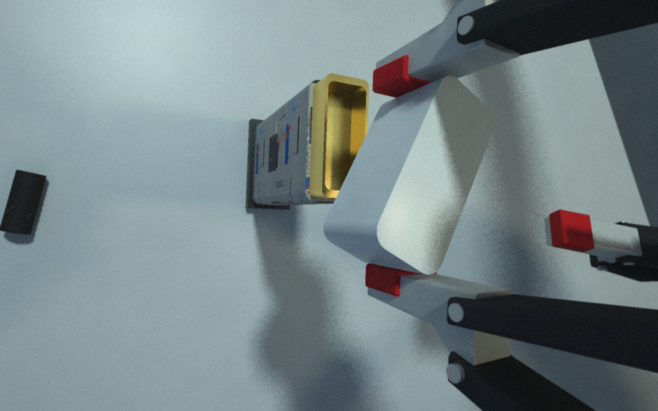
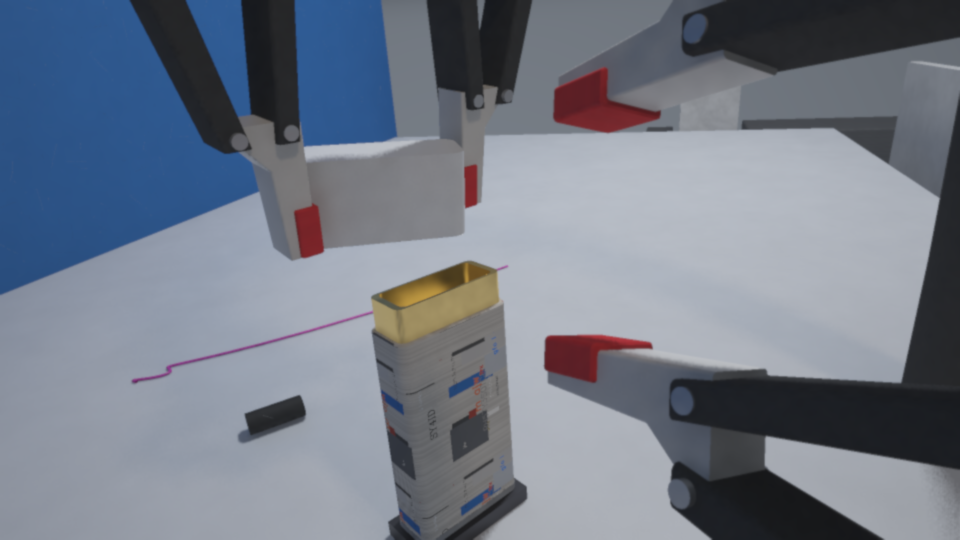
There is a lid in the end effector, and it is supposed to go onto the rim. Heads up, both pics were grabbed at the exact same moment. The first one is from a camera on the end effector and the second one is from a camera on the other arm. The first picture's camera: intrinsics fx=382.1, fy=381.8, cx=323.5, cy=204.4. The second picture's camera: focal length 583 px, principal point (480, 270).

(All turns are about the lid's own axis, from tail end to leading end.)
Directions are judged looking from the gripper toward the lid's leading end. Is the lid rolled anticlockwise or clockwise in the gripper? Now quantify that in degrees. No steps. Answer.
27 deg clockwise
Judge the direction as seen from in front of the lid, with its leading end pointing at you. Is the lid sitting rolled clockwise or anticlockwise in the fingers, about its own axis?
Anticlockwise
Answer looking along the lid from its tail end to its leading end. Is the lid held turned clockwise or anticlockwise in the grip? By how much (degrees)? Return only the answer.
27 deg clockwise
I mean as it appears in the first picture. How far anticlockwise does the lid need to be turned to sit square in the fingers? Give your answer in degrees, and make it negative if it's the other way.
27
